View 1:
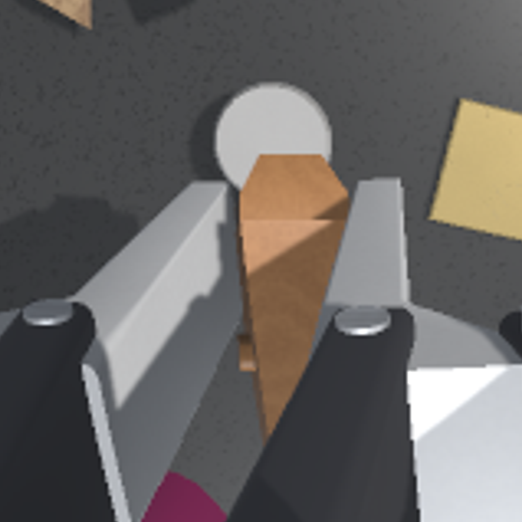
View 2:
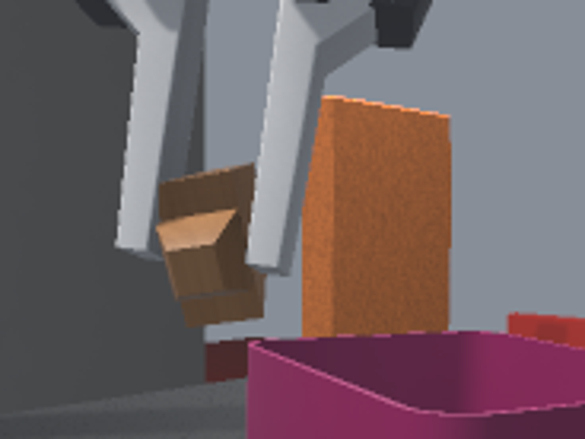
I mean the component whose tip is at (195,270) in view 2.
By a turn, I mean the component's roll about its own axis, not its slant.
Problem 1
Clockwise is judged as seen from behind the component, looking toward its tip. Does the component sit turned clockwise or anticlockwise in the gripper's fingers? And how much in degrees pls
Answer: 16 deg clockwise
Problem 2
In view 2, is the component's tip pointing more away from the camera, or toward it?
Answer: Toward
